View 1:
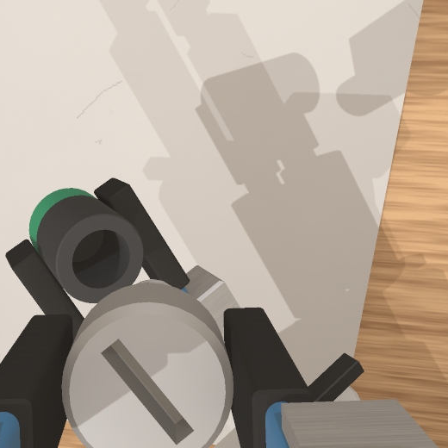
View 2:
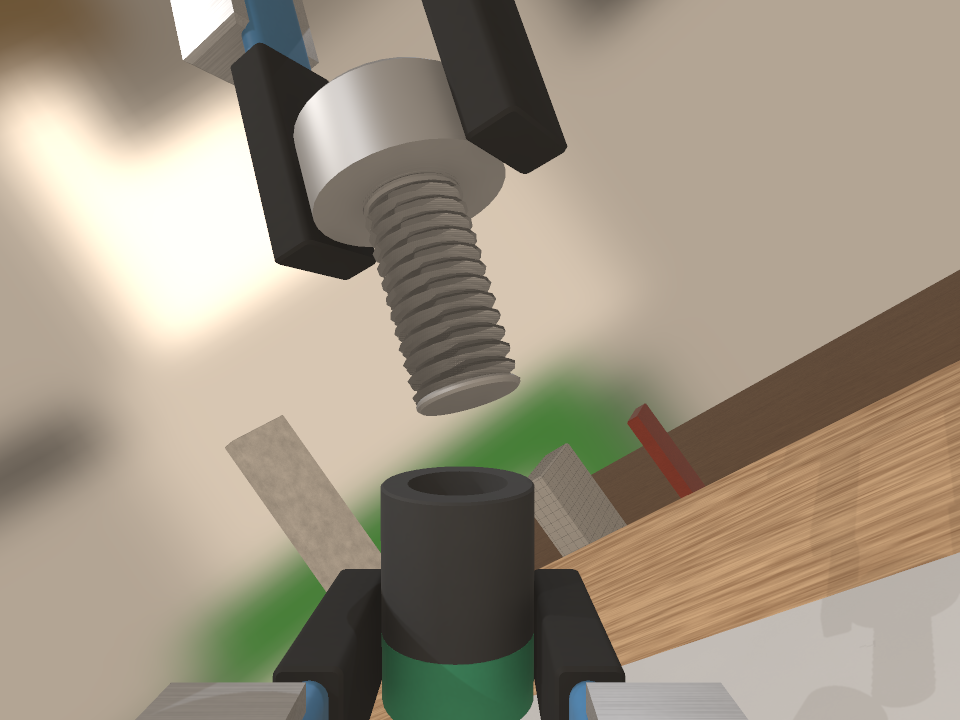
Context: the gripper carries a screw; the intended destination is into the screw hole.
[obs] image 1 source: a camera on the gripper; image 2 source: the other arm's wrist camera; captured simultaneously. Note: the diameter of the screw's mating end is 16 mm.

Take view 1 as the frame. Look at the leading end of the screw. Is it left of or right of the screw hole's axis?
Right

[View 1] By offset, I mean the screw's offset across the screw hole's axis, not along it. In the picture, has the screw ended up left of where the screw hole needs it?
No

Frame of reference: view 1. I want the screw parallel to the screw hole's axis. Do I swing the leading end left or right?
Left

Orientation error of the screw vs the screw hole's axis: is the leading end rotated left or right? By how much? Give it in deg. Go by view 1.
Right, 23°

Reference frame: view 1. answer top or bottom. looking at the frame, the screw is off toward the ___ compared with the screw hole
bottom

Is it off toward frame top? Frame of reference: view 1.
No

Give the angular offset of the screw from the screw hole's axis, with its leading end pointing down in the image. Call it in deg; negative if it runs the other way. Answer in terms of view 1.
7

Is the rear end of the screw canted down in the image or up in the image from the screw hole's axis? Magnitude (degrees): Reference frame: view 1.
Up, 7°
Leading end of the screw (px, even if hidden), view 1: (151, 309)
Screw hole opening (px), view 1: (101, 259)
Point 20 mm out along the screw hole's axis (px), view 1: (127, 284)
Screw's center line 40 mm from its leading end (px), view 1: (148, 373)
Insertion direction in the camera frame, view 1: [-0.41, -0.12, 0.91]
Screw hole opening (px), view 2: (457, 482)
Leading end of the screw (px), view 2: (469, 399)
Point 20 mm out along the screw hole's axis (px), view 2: (457, 359)
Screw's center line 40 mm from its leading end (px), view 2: (399, 159)
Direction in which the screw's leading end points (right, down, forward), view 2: [0.28, 0.93, -0.25]
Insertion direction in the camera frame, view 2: [0.00, 1.00, 0.06]
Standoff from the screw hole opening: 15 mm
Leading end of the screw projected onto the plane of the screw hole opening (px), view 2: (469, 503)
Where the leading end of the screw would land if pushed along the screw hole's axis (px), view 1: (130, 288)

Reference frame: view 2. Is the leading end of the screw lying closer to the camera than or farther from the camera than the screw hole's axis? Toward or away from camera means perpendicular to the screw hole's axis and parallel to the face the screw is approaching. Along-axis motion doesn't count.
Closer

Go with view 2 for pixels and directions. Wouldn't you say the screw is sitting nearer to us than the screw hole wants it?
Yes
